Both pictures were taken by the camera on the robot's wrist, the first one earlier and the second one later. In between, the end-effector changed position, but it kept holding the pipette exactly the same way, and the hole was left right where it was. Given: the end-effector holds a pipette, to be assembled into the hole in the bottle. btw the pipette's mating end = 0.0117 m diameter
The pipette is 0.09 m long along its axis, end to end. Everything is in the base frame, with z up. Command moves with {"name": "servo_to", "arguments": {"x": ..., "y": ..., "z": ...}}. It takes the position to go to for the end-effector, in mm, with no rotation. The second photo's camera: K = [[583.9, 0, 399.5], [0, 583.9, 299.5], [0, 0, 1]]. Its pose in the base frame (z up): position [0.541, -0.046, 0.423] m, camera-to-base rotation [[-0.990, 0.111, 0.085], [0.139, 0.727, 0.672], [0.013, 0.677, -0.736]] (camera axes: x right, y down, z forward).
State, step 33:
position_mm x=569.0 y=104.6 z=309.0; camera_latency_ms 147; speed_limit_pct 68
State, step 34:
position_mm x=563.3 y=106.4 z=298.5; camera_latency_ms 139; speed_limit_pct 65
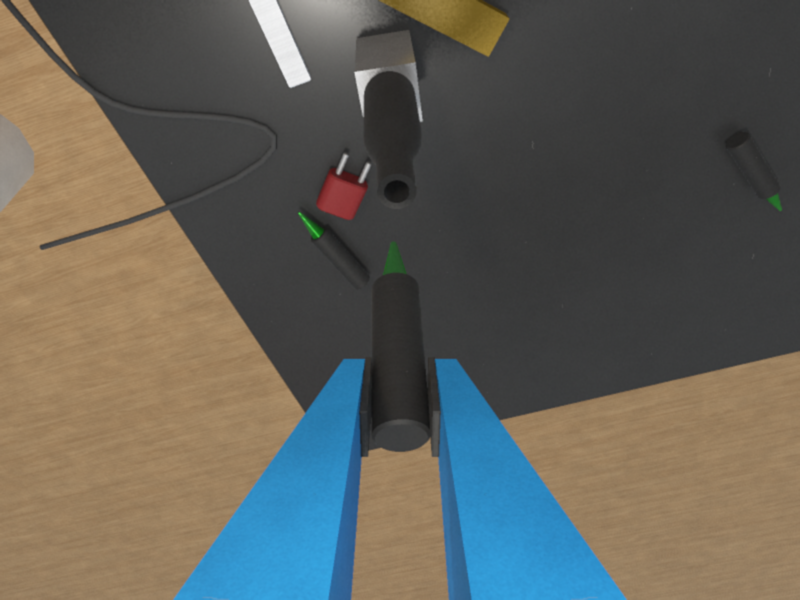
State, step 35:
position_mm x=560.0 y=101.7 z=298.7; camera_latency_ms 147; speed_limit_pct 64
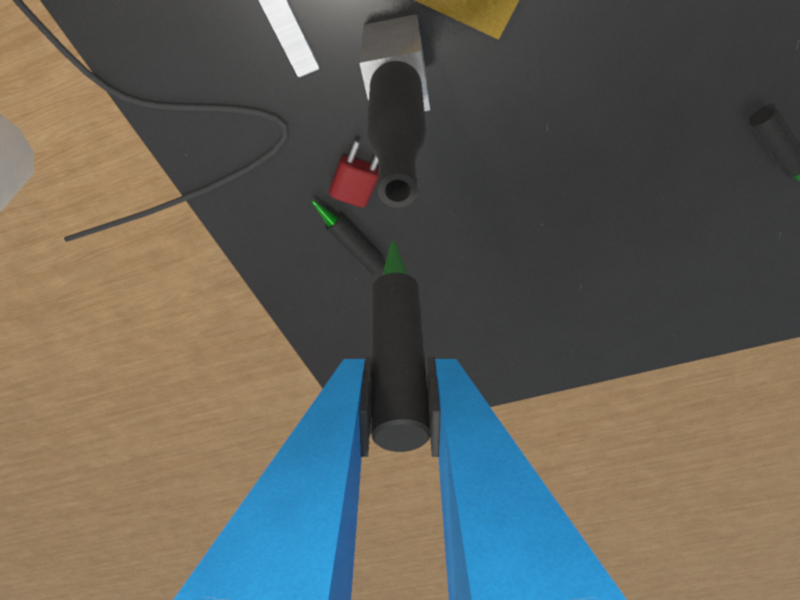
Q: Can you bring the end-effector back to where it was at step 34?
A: {"name": "servo_to", "arguments": {"x": 563.3, "y": 106.4, "z": 298.5}}
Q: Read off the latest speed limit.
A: 64%
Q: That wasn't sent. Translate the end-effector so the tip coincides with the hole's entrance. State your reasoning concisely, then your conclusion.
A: Now at x=560.0 y=101.7 z=298.7
Move by x=-1.7 y=2.8 z=-43.9
x: 560.0 - 1.7 = 558.3
y: 101.7 + 2.8 = 104.5
z: 298.7 - 43.9 = 254.8
Answer: {"name": "servo_to", "arguments": {"x": 558.3, "y": 104.5, "z": 254.8}}
